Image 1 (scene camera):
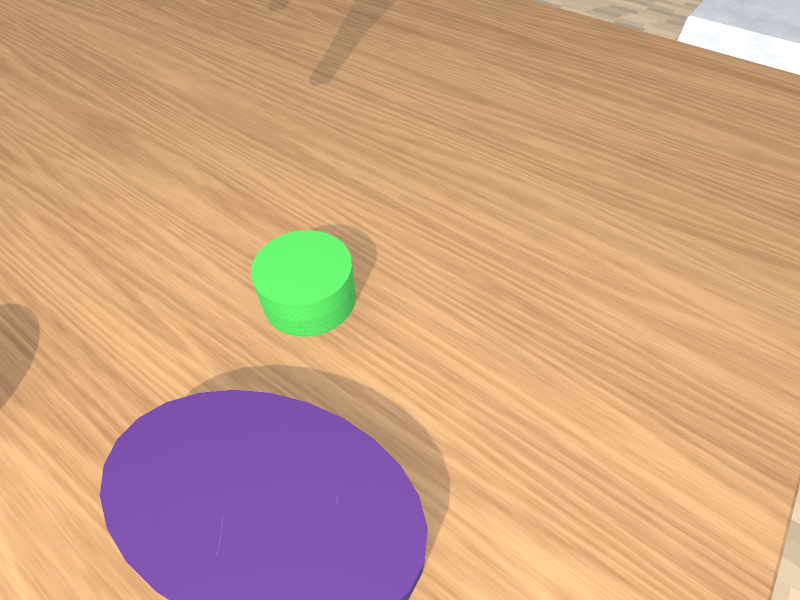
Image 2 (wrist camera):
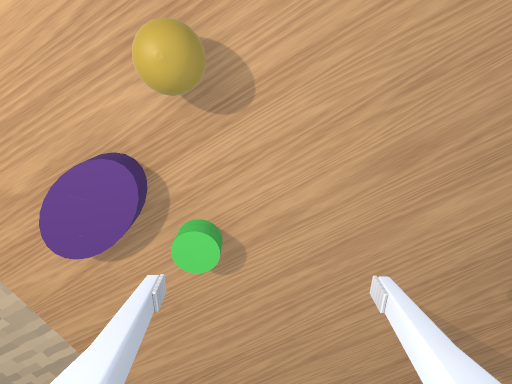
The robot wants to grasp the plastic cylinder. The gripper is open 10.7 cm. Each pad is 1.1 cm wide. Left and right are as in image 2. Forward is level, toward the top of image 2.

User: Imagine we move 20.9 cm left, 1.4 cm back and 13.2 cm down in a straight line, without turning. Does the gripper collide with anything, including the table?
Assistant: No.
